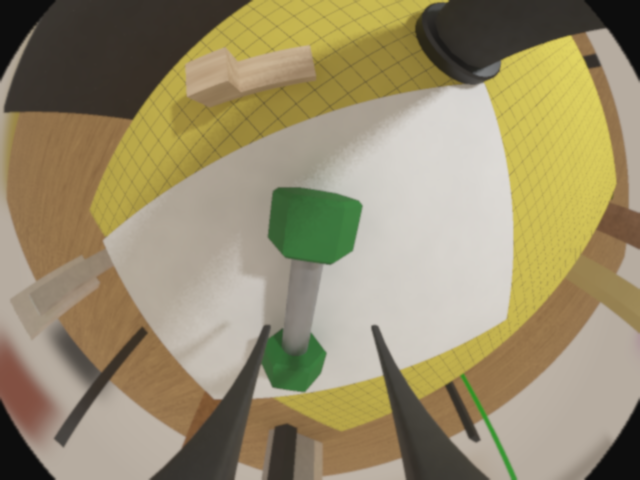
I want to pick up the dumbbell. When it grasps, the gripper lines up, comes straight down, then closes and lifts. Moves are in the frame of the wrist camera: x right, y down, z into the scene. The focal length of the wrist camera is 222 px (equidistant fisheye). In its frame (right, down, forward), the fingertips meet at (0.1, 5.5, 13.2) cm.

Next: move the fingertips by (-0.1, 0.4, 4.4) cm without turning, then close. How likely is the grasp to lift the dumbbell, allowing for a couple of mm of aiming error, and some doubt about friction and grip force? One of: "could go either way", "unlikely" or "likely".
could go either way

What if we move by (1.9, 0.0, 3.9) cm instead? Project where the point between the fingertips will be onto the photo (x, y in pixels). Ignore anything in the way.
(344, 309)

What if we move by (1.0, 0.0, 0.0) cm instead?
(337, 327)

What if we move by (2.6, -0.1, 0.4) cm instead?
(361, 323)

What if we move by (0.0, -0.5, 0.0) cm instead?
(320, 321)

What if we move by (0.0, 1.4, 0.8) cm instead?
(320, 342)

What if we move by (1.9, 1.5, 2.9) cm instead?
(345, 330)

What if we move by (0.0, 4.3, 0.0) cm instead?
(320, 381)

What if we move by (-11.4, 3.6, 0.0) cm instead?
(176, 356)
